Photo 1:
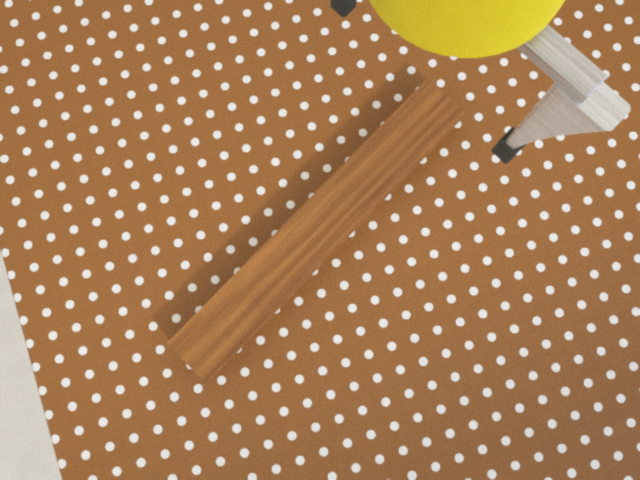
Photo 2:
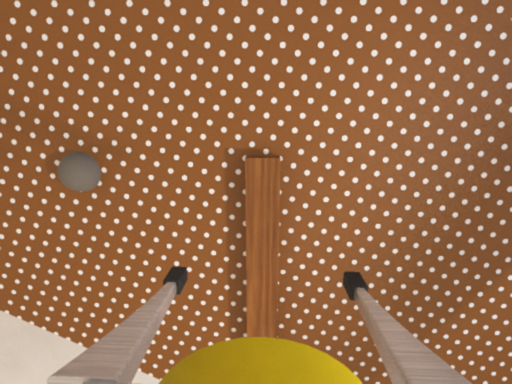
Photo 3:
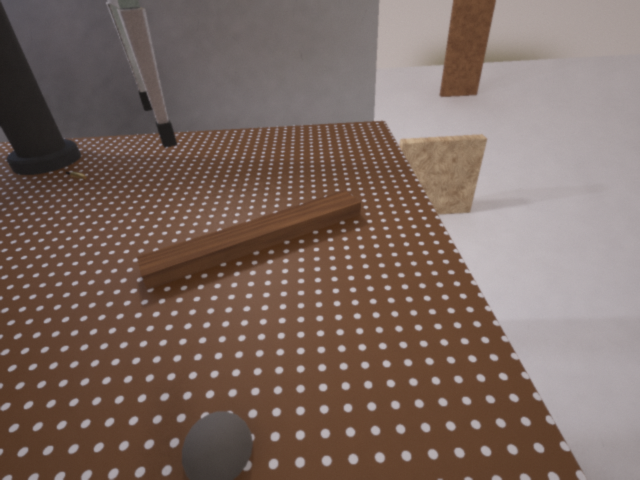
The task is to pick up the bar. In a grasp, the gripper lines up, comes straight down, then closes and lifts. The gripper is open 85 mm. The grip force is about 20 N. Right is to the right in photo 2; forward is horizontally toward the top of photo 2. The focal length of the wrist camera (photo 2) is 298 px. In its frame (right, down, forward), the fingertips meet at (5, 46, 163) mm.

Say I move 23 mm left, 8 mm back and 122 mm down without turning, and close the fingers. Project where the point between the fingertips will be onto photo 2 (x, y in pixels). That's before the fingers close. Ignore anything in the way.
(241, 216)

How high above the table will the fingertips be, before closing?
5 mm

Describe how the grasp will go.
It's held firmly, and lifts cleanly.

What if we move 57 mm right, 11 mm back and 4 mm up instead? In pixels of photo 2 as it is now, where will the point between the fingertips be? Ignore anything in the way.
(370, 299)

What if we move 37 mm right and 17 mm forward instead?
(334, 248)

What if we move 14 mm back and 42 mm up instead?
(263, 357)

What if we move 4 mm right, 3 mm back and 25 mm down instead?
(271, 260)

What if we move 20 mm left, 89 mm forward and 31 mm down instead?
(231, 109)

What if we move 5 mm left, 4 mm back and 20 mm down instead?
(257, 265)

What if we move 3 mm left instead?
(259, 275)

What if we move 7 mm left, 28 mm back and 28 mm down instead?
(253, 292)
